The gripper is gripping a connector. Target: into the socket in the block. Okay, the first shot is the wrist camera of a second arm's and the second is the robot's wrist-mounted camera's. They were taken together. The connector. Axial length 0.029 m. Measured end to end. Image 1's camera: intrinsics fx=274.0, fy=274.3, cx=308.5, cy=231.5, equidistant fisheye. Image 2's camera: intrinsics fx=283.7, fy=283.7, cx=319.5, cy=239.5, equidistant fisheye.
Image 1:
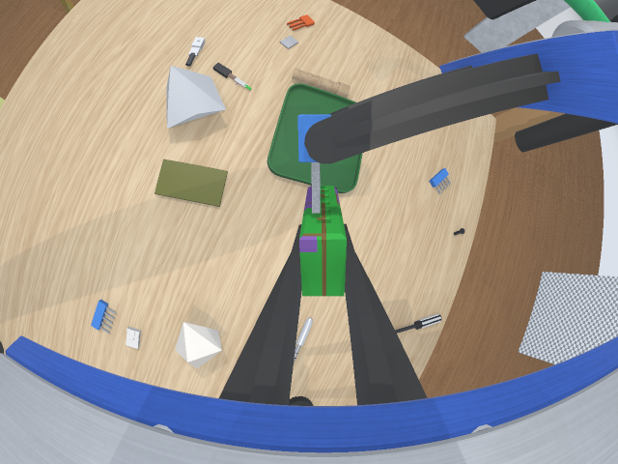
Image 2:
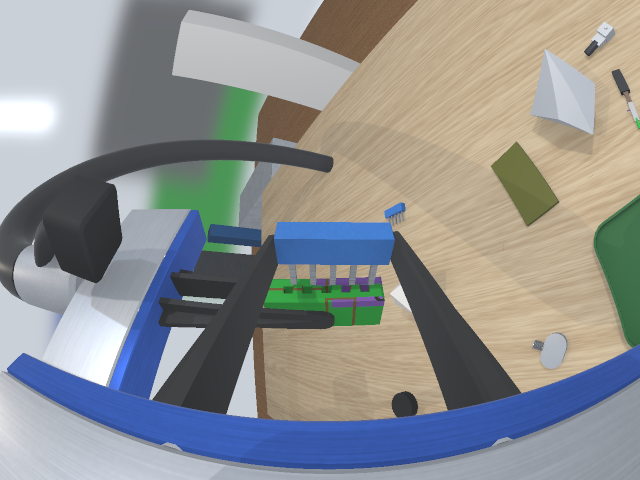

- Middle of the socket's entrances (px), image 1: (323, 202)
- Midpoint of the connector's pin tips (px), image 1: (316, 198)
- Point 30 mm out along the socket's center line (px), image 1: (321, 116)
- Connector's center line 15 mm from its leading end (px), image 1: (316, 156)
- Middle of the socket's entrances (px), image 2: (326, 288)
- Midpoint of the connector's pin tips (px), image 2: (332, 282)
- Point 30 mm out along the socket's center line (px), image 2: (323, 233)
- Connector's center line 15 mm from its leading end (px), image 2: (333, 257)
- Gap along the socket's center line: 1 mm
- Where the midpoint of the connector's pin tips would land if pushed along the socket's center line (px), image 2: (332, 284)
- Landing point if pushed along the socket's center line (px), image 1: (316, 200)

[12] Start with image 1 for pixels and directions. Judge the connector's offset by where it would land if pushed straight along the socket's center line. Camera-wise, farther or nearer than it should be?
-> Farther

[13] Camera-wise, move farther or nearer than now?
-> Nearer

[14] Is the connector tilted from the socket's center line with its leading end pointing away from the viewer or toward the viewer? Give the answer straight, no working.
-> Toward

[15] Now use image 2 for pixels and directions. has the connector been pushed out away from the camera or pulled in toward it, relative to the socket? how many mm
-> pushed out away from the camera, 2 mm

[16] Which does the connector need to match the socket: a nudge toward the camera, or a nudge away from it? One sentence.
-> It needs a nudge toward the camera.
